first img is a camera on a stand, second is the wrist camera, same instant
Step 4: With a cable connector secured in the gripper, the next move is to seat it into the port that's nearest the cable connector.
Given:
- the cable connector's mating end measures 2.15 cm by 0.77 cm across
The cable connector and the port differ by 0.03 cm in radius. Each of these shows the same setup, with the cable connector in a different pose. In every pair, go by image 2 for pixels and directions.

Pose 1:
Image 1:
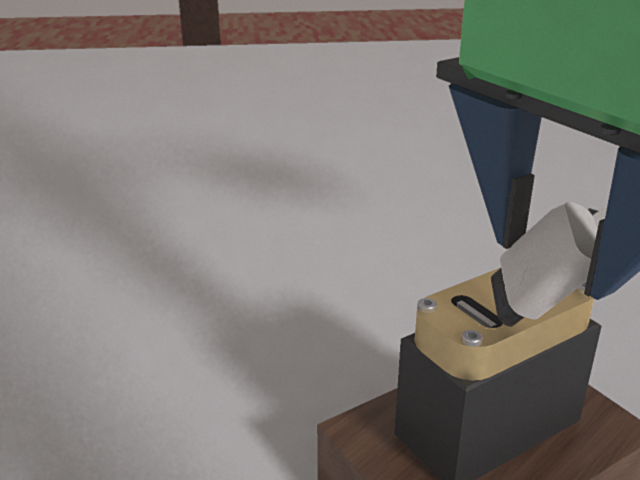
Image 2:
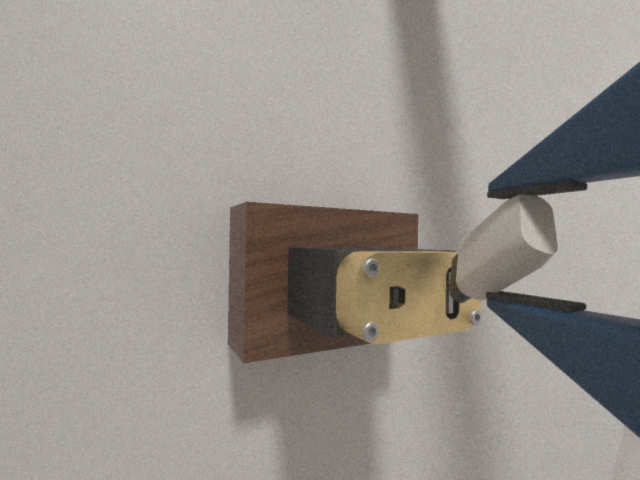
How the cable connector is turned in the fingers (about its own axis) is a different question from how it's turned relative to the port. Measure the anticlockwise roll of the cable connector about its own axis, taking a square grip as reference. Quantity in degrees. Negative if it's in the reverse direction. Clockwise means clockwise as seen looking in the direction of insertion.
-25
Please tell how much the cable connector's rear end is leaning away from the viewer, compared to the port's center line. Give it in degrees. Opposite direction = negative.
-18

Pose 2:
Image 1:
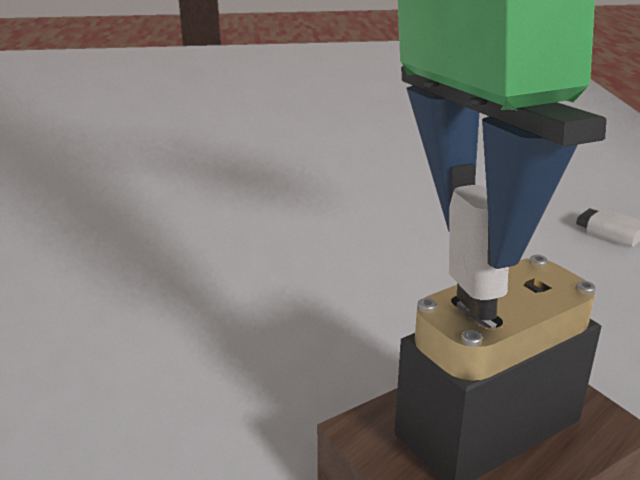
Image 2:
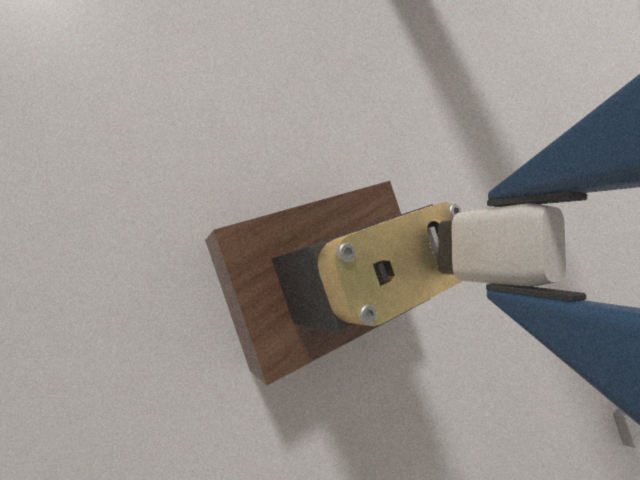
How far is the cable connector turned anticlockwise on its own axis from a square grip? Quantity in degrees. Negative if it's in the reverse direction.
0
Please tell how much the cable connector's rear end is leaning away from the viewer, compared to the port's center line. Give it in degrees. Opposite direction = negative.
+1
